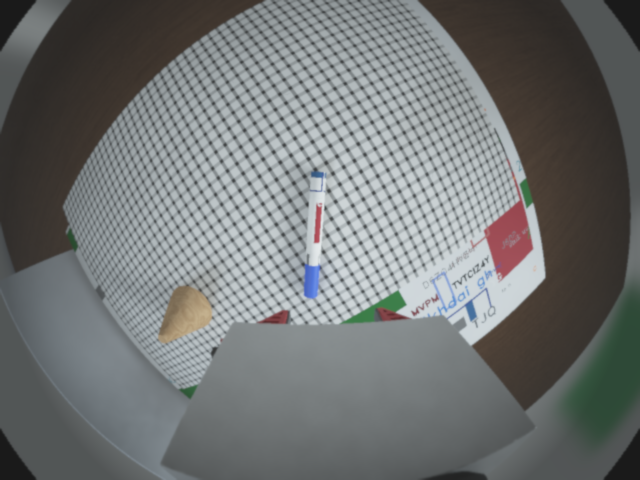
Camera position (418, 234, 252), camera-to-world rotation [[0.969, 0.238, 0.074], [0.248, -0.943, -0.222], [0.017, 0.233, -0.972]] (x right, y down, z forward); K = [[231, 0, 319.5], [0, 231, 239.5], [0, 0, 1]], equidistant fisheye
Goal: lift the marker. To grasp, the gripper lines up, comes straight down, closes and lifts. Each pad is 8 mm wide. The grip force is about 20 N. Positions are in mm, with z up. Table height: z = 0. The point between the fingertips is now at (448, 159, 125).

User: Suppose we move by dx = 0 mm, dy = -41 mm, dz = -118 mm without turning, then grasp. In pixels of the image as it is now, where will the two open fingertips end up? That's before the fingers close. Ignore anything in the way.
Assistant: (293, 290) and (339, 289)

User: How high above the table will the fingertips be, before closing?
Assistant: 7 mm

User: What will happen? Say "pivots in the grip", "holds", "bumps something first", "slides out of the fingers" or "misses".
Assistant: holds
